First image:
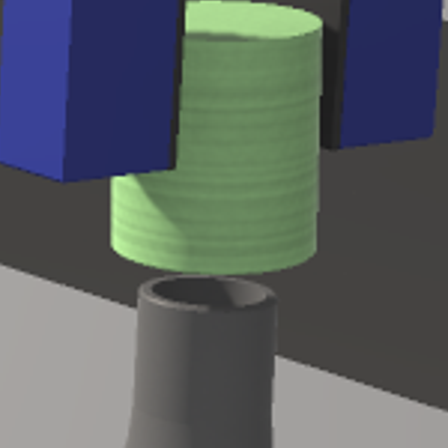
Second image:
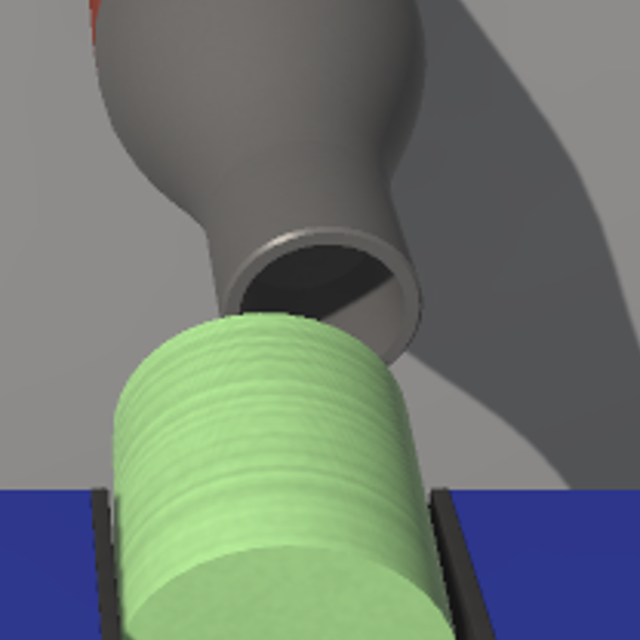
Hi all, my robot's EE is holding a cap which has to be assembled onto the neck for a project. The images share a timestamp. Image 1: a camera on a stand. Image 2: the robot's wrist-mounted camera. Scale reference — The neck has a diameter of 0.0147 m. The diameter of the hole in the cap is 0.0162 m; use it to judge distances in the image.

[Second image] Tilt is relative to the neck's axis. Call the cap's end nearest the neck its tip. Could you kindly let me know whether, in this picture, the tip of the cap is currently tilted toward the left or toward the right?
The tip is tilted toward the right.

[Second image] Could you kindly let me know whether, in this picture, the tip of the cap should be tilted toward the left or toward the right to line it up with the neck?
The tip should be tilted toward the left.

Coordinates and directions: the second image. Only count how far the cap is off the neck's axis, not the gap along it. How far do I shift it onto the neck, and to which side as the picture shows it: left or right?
6 mm to the right

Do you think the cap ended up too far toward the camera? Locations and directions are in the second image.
No
